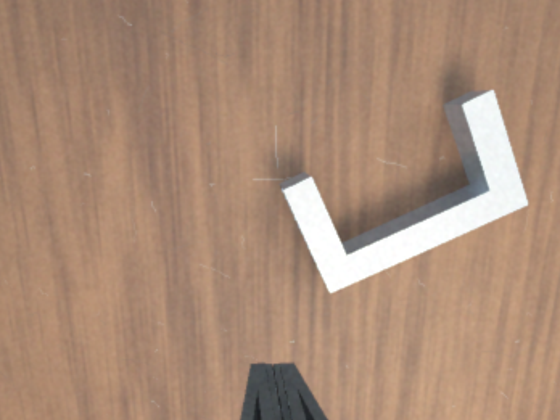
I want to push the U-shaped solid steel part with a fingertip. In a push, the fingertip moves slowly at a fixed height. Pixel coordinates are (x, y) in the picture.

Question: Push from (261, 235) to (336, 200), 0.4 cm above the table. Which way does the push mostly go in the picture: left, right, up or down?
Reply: right

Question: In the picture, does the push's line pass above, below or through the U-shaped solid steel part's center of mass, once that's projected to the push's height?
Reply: Above it

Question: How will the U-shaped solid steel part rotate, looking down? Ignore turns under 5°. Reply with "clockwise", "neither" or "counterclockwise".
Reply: clockwise
